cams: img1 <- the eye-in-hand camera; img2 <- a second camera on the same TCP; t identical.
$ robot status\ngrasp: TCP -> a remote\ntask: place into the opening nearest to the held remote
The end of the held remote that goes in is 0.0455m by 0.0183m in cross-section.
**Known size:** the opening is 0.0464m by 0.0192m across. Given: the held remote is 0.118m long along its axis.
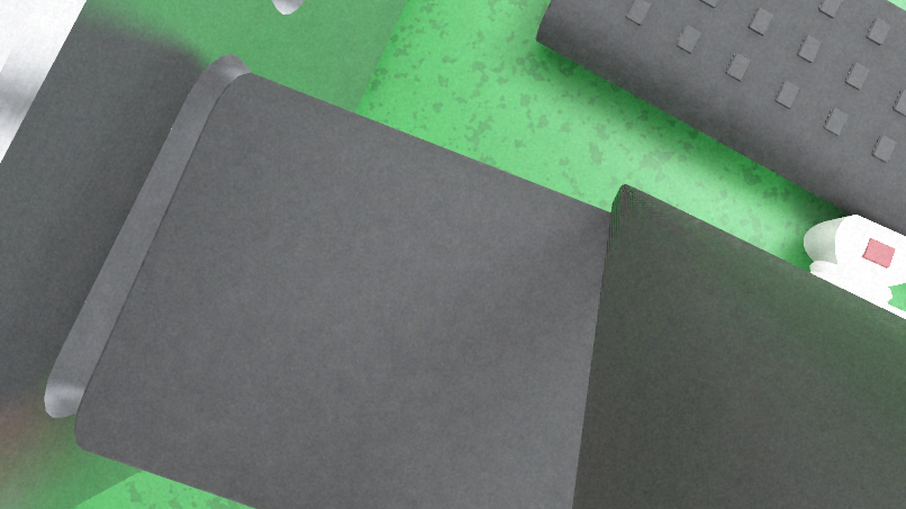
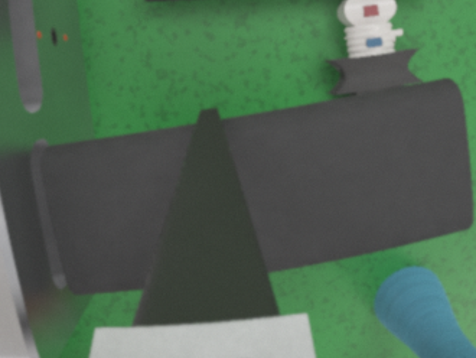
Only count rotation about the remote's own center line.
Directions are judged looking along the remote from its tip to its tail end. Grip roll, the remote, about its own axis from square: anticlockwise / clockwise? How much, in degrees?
anticlockwise, 23°
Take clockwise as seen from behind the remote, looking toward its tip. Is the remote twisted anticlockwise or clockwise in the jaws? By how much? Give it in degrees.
clockwise, 23°
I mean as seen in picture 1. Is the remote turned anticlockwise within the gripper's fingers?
no
